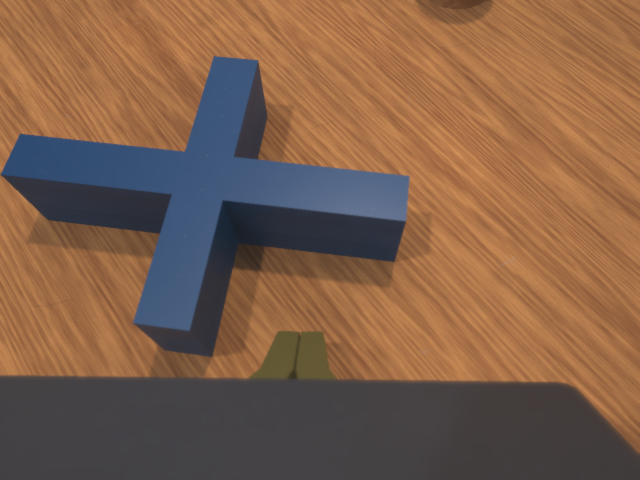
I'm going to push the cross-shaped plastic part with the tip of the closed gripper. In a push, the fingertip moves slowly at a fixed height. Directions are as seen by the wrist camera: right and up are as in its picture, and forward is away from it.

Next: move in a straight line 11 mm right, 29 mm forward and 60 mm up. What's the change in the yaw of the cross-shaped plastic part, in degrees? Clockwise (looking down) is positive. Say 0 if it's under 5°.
-29

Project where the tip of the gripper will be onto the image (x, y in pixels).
(332, 169)

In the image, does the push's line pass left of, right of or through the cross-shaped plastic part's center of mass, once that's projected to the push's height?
Right of it
